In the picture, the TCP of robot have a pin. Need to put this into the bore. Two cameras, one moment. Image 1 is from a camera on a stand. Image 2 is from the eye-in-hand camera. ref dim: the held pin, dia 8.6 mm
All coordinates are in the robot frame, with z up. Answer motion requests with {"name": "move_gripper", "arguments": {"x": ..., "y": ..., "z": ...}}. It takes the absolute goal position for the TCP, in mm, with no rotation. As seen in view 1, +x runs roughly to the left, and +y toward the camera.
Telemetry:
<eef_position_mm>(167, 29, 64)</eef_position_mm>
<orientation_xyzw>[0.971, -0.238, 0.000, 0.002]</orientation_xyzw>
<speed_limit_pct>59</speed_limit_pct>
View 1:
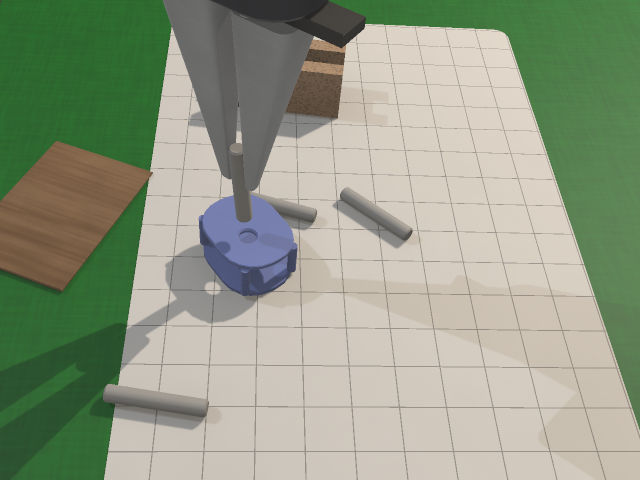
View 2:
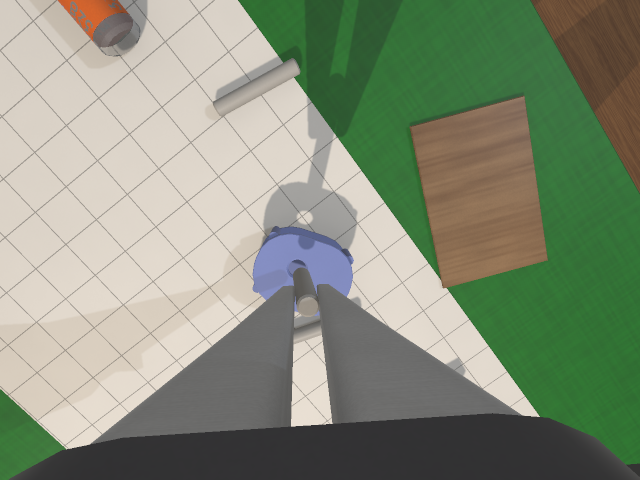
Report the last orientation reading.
[0.971, -0.238, 0.000, 0.002]
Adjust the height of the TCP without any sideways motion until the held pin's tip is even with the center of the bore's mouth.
{"name": "move_gripper", "arguments": {"x": 167, "y": 29, "z": 51}}
